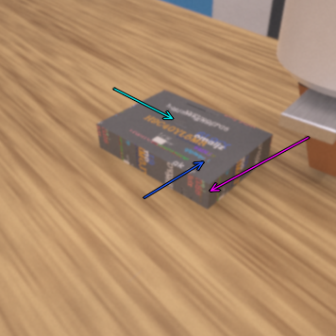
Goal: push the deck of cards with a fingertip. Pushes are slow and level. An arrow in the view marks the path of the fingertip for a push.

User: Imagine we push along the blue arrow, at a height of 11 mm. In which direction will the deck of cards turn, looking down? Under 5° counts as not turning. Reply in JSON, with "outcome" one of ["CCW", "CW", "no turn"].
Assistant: {"outcome": "CCW"}

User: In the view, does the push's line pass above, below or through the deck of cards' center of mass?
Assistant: Below it

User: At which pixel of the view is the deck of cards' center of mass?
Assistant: [183, 141]

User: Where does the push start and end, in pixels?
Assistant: From [144, 197] to [202, 162]
